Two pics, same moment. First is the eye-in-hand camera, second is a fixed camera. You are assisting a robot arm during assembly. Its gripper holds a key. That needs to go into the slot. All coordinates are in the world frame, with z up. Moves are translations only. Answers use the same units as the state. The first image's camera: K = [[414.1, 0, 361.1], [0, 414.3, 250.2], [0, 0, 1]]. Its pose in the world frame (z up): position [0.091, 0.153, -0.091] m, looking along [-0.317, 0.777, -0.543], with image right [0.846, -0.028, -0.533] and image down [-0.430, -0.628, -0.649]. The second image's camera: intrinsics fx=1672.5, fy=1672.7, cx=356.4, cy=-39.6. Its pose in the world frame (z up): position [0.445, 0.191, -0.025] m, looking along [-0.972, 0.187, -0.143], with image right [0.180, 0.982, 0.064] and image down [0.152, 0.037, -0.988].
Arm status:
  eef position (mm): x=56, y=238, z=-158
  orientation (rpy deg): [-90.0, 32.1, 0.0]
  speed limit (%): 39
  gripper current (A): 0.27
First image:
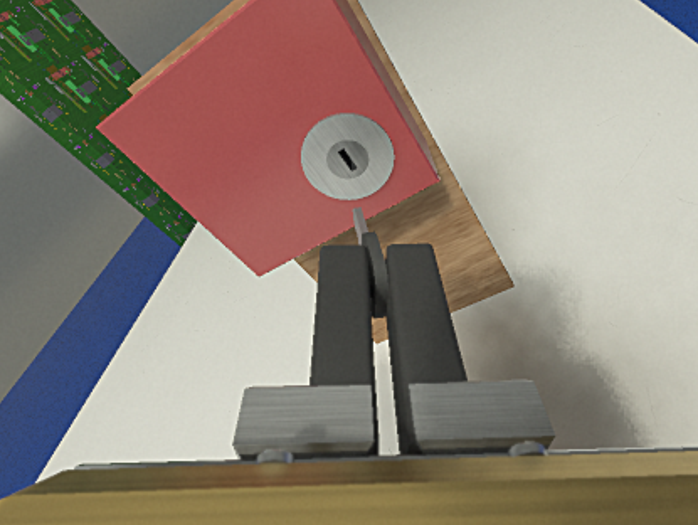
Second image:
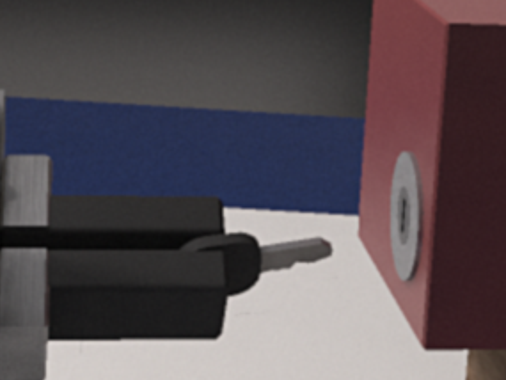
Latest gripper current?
0.27 A
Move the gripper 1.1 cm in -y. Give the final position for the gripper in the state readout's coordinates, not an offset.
x=56, y=227, z=-158
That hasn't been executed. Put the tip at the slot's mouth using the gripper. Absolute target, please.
x=59, y=255, z=-148
